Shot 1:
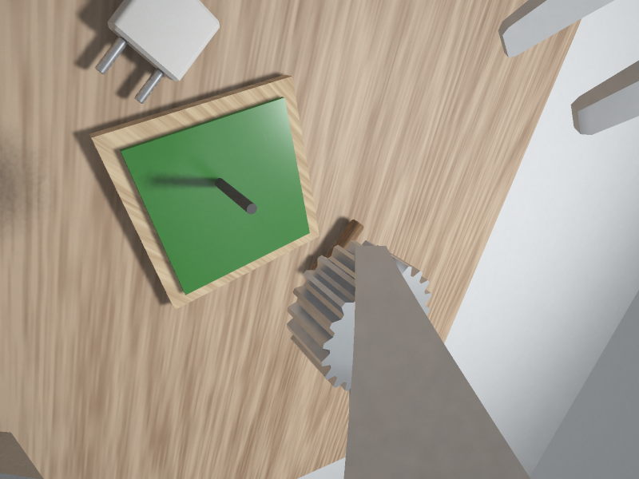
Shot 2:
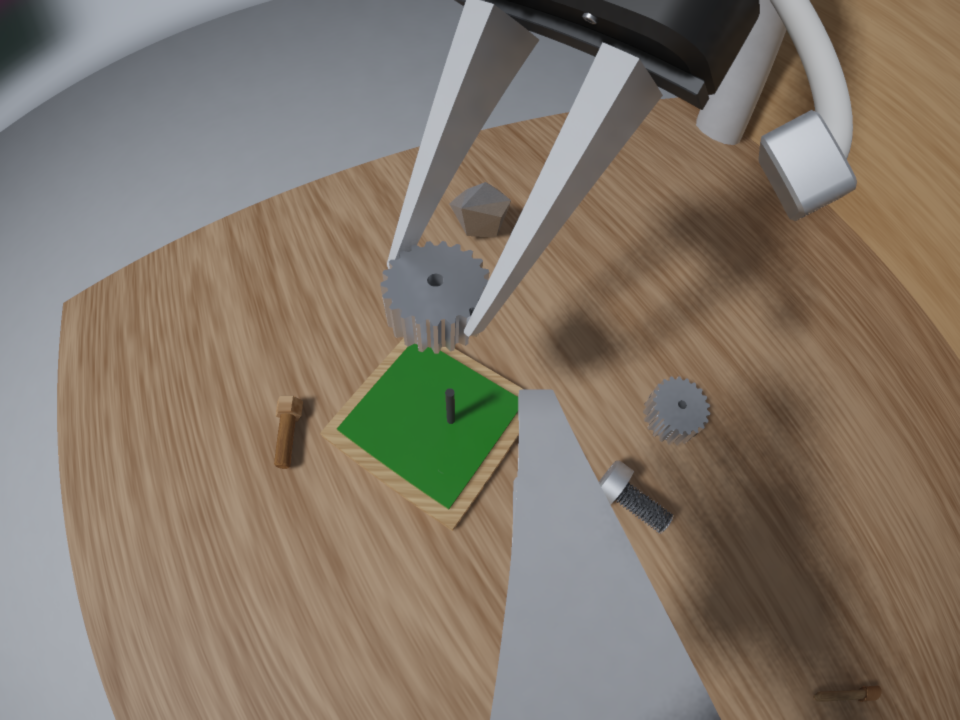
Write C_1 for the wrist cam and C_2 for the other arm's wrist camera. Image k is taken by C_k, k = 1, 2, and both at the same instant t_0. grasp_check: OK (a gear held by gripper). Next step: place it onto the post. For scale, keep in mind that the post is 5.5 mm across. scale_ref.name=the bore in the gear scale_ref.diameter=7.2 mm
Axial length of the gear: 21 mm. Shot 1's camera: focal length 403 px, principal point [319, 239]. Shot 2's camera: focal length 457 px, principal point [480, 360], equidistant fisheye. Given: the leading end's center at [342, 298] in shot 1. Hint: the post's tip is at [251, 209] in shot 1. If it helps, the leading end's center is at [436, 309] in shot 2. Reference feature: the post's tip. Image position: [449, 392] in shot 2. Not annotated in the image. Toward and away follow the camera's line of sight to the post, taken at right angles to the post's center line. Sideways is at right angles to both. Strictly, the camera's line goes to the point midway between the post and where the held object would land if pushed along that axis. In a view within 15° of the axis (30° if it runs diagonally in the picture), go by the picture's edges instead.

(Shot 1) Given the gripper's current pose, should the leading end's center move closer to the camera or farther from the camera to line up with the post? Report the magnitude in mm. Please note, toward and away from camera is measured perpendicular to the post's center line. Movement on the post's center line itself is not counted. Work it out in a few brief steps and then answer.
Shot 1: leading end at [342, 298], post at [251, 209]
Shot 2: leading end at [436, 309], post at [449, 392]
Let g be the gap along the axis, d the offset away from shot 1's camera, and s the offset downward in shot 1
s ≈ 4.5 mm
In shot 1 it looks 45.1 mm out along the axis: 0.56 g + 0.83 d - 0.02 s = 45.1
In shot 2 it looks -4.8 mm across the axis (right is positive): -0.99 d + 0.13 s = -4.8
Solving: g = 72.6 mm, d = 5.4 mm
=> 5.4 mm closer
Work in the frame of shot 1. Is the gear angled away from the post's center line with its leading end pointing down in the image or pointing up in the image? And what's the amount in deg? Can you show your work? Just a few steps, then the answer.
Leading end at [342, 298]
10 mm back along its center line: [359, 313]
If it were straight, that would be at [359, 313]
The difference has a component of 0.4 px up in the image
At about 2.92 px/mm, that's 0.4 / 2.92 = 0.1 mm
Its back end leans asin(0.1 / 10) = 1° that way, so its leading end points down in the image
=> 1° down
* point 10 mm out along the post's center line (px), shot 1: [261, 216]
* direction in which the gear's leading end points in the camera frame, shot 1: [-0.56, -0.39, 0.73]
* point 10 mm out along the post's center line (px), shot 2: [449, 384]
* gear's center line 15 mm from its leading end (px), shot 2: [435, 288]
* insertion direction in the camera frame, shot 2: [-0.04, 0.51, 0.86]
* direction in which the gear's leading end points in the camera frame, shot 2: [-0.06, 0.50, 0.86]
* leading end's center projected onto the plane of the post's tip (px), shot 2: [441, 384]
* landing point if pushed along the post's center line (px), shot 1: [252, 221]
